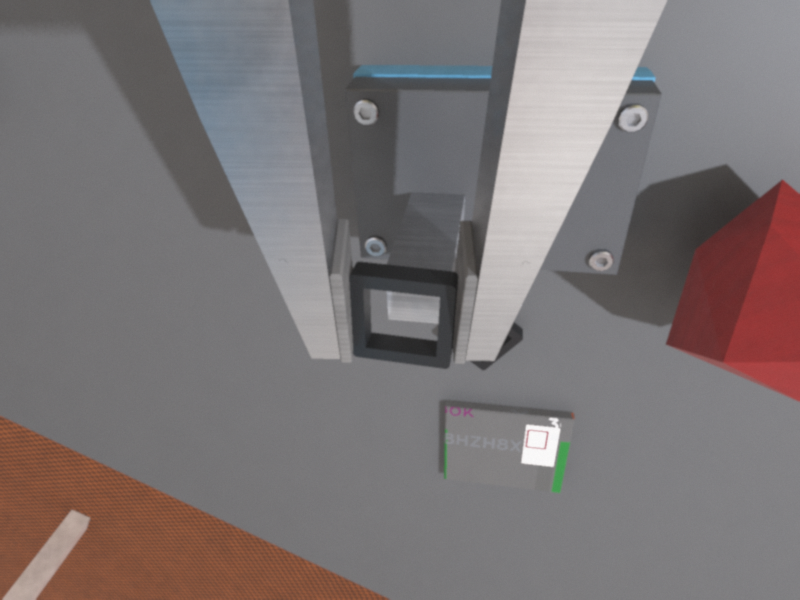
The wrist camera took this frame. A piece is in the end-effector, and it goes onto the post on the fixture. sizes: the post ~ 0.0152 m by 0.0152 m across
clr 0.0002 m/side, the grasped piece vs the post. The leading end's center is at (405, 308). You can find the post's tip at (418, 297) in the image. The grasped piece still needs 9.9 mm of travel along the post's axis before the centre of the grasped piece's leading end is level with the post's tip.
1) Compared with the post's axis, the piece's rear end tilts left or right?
left

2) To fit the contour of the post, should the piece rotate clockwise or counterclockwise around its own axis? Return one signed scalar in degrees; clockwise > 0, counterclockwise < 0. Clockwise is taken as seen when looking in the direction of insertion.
-2

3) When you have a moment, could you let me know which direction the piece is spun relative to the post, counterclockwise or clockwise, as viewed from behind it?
Clockwise

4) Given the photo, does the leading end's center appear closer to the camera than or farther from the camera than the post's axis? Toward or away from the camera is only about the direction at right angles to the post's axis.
closer

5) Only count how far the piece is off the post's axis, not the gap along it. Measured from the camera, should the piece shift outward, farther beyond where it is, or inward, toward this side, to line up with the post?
Outward

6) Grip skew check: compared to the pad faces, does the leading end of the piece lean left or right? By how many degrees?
right, 10°

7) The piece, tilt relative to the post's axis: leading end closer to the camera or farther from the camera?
farther

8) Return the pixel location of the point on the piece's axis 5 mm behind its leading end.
(401, 322)

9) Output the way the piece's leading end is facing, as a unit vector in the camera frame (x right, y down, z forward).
[0.19, -0.56, 0.80]

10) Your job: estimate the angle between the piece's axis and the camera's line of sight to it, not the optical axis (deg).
37°

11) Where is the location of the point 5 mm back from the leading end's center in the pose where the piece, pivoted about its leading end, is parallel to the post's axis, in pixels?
(401, 323)

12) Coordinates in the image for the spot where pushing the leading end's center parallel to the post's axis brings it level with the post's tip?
(412, 282)
